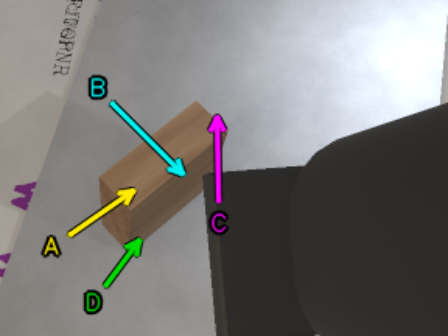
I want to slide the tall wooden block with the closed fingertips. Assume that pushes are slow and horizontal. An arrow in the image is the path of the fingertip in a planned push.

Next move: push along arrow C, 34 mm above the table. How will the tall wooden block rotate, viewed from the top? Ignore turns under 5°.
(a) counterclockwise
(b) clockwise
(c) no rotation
a
